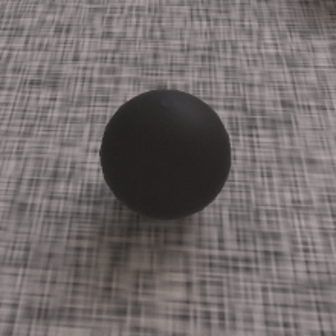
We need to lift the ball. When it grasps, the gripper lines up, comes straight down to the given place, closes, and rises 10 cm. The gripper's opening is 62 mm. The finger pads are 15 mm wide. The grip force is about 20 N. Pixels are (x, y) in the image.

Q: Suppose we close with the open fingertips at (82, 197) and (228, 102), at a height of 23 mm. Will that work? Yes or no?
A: Yes
